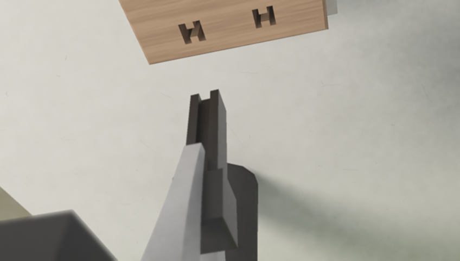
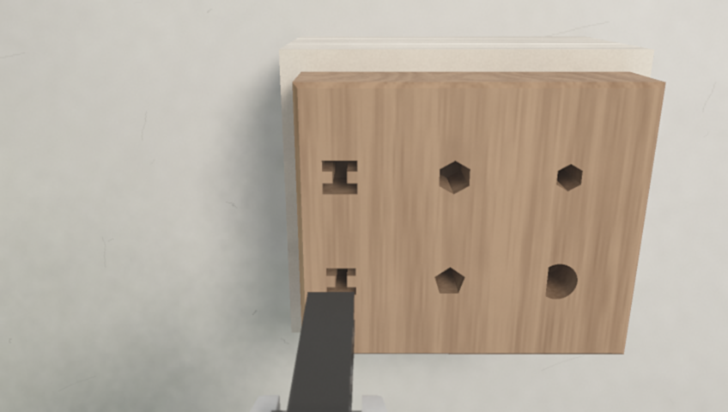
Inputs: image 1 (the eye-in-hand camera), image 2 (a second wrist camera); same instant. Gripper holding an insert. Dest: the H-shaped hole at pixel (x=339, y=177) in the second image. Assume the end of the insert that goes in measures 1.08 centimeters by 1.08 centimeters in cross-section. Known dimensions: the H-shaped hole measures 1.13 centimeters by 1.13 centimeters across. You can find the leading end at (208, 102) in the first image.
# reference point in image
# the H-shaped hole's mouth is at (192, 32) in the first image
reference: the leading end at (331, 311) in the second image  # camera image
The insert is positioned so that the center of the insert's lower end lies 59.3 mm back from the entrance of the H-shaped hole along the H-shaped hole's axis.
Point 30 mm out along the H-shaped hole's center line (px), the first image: (183, 66)
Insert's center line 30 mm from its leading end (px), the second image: (322, 399)
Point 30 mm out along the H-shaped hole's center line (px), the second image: (335, 208)
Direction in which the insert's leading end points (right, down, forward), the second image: [0.01, -0.40, 0.92]
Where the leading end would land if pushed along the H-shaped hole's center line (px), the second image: (341, 222)
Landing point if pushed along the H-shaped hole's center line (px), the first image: (221, 25)
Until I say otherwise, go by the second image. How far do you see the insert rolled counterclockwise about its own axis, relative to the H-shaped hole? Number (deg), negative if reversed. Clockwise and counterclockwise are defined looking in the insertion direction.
0
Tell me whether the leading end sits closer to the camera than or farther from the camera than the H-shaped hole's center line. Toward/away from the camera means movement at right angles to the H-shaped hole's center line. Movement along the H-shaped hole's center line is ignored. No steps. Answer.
Farther
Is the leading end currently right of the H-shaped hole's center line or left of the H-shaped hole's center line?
Right
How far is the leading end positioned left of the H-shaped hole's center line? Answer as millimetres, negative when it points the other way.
-2.5
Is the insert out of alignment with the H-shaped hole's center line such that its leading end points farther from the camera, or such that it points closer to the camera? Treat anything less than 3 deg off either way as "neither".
Closer
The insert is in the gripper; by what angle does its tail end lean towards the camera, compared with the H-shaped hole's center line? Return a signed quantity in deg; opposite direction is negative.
-5
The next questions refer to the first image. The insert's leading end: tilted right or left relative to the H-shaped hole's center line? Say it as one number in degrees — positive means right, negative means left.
-4
